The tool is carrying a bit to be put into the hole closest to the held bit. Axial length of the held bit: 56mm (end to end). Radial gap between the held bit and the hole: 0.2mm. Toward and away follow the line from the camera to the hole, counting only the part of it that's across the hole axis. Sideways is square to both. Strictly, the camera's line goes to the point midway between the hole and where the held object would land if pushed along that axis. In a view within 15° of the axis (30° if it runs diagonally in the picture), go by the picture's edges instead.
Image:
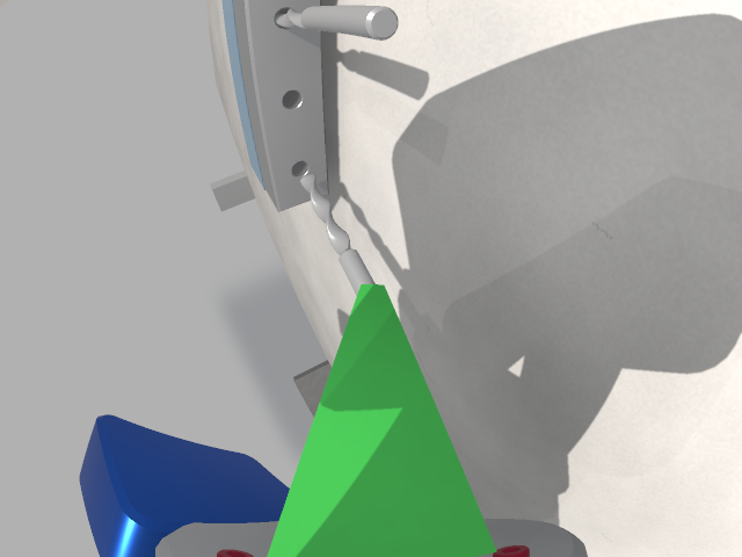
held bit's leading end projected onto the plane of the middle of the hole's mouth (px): (301, 170)

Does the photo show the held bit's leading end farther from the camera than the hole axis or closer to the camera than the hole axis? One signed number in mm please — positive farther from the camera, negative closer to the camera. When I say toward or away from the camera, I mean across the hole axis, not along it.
0.8

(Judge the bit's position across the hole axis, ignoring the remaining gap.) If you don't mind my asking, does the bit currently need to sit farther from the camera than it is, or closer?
closer
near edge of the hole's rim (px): (296, 164)
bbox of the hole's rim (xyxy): [292, 161, 308, 177]

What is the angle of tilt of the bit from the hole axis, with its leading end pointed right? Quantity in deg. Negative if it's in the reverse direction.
8

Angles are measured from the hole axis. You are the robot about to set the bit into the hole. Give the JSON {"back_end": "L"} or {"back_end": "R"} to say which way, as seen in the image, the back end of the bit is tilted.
{"back_end": "L"}
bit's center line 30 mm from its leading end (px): (345, 251)
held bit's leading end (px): (307, 178)
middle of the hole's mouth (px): (300, 169)
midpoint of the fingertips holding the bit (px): (370, 303)
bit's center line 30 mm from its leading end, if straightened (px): (355, 238)
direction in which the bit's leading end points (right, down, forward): [-0.43, -0.79, 0.42]

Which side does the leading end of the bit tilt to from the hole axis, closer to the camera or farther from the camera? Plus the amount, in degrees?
closer, 4 deg

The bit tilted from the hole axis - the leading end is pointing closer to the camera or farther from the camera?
closer
